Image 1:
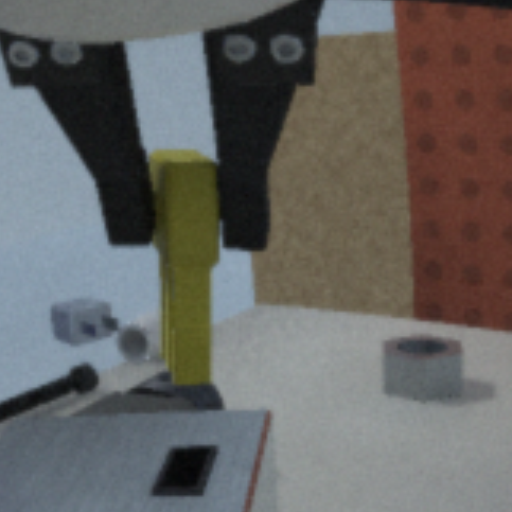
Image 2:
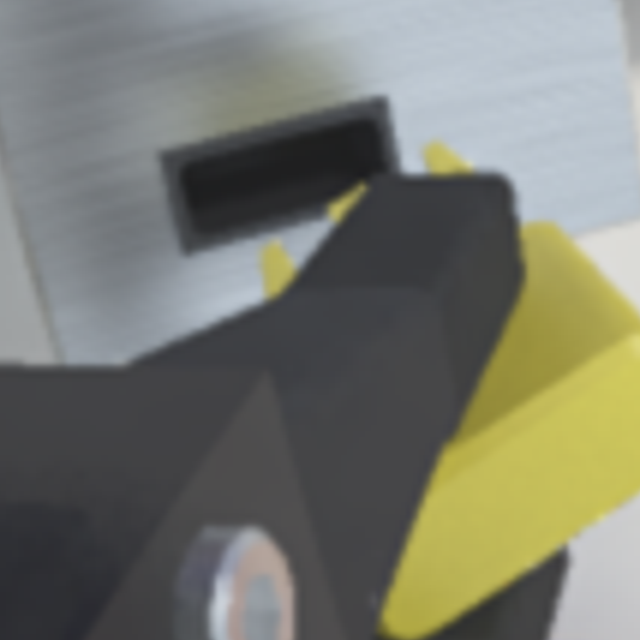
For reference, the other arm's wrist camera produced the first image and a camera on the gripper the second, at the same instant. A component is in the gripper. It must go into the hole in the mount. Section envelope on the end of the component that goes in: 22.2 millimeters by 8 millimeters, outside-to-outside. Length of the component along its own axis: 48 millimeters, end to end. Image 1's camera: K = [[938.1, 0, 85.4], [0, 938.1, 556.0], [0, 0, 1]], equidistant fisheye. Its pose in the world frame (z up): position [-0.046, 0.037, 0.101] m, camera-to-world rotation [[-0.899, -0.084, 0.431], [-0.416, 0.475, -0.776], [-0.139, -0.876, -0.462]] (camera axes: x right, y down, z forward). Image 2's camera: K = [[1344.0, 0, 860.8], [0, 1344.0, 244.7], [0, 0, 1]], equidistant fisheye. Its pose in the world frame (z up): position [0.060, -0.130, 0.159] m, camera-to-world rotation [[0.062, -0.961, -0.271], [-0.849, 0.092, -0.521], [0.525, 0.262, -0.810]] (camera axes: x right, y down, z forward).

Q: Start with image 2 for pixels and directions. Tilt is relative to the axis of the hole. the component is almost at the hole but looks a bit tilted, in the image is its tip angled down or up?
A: its tip is angled up.

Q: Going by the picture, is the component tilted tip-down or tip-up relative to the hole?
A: tip-up

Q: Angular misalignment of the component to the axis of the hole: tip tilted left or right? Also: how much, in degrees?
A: right, 1°

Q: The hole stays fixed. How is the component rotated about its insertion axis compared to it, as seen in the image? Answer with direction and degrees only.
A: counterclockwise 19 degrees

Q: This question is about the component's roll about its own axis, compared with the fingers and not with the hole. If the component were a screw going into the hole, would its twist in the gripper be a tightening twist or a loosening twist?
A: It would be a loosening twist of 20 degrees.

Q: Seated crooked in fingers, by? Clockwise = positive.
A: -20°

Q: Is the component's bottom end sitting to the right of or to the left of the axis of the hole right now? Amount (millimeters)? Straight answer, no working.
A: right, 4.8 mm
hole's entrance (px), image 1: (185, 467)
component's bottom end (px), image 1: (185, 369)
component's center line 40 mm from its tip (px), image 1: (183, 193)
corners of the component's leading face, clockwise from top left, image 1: (160, 356), (194, 354), (211, 383), (174, 385)
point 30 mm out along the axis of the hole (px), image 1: (172, 341)
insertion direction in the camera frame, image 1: [0.14, 0.88, 0.46]
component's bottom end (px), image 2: (368, 228)
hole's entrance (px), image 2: (285, 175)
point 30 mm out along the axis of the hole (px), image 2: (332, 251)
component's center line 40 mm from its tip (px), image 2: (487, 436)
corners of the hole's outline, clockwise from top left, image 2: (175, 164), (377, 112), (392, 187), (194, 240)
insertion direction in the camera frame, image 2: [-0.52, -0.26, 0.81]
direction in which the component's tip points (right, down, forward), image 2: [-0.51, -0.36, 0.78]
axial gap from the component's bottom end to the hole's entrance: 22.1 mm
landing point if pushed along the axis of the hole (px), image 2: (328, 176)
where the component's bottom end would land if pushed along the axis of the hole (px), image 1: (194, 459)
